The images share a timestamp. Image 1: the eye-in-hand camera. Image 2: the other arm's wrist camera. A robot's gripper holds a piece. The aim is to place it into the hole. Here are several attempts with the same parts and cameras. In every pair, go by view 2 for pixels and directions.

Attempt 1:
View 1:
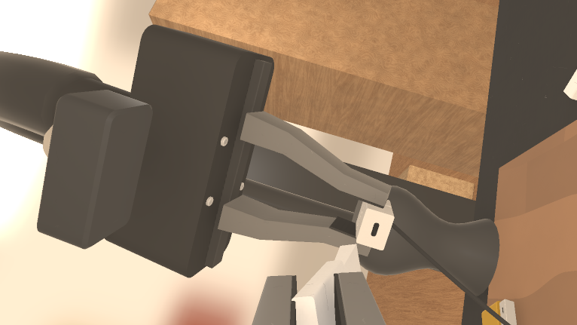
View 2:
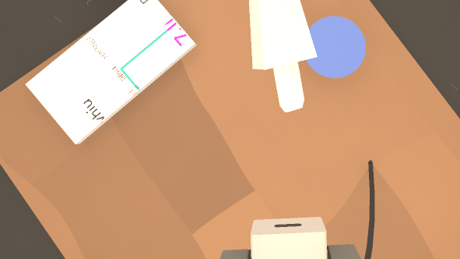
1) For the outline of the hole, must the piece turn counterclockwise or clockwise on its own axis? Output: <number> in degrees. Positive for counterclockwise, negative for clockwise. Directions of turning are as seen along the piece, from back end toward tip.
-27
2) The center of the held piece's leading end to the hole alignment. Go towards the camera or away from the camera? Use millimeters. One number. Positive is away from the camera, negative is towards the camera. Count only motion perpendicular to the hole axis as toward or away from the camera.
8.8
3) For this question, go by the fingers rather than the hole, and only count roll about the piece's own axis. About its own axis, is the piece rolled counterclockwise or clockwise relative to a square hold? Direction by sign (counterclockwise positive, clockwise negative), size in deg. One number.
7
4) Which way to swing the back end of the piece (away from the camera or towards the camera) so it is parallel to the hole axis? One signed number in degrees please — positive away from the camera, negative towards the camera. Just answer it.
13
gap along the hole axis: 30.0 mm

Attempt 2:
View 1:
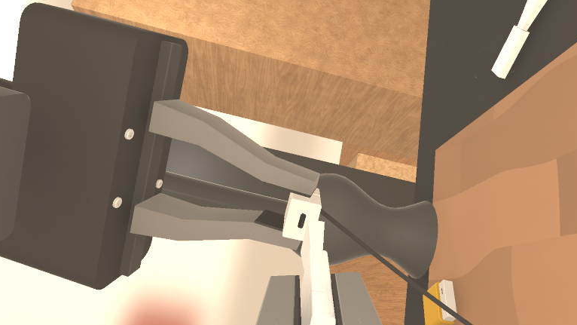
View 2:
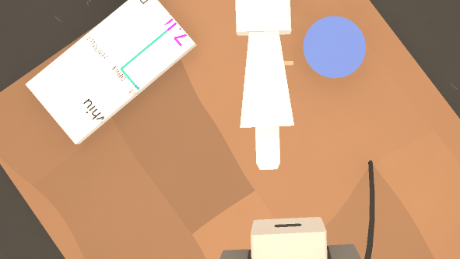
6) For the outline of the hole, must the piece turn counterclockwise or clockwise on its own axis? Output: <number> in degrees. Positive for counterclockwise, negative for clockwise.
-2
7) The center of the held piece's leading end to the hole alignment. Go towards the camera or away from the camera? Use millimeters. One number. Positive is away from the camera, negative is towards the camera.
-3.2
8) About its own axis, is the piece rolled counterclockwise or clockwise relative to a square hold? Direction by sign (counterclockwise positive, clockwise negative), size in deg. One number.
-14
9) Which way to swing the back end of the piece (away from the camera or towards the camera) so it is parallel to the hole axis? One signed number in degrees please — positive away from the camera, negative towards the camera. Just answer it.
0
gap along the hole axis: 14.2 mm

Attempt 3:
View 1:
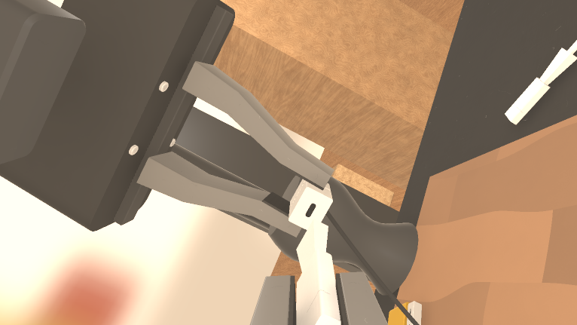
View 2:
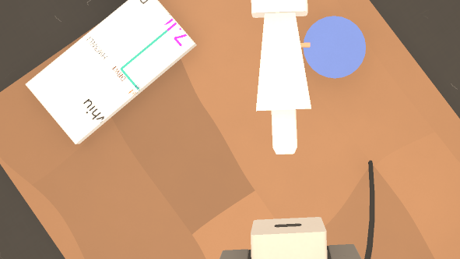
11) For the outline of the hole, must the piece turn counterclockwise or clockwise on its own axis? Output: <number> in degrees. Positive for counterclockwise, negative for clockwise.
0
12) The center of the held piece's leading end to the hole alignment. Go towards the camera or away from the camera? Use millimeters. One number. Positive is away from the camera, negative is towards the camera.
0.0
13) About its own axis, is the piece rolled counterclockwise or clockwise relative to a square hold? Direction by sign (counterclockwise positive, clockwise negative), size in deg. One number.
-30
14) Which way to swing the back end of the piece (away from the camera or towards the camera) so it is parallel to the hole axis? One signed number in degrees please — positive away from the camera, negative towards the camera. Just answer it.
0
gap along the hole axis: 18.4 mm
